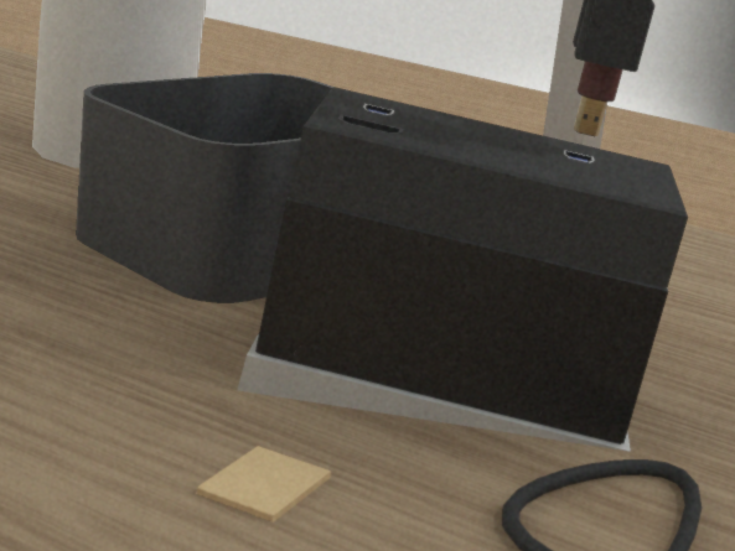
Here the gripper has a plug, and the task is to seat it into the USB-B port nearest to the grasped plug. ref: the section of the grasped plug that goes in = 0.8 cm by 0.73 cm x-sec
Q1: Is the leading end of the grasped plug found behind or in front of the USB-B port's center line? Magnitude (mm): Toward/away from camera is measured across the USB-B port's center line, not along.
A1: In front, 0.2 mm
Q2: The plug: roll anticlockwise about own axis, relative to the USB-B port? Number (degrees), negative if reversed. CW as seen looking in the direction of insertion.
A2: 0
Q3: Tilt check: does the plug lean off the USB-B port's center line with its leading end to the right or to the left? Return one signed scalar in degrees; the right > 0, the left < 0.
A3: 0
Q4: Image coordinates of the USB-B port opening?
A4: [578, 157]
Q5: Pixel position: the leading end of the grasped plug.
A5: [586, 132]
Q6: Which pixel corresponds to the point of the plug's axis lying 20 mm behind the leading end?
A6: [602, 72]
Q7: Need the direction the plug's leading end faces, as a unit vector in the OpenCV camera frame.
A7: [-0.20, 0.94, 0.28]
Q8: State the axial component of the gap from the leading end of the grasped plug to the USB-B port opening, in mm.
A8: 8.4 mm
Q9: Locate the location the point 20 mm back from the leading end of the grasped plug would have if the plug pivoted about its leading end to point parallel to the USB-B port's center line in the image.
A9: [602, 72]
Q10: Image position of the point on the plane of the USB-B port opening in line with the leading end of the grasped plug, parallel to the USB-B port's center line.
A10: [579, 157]
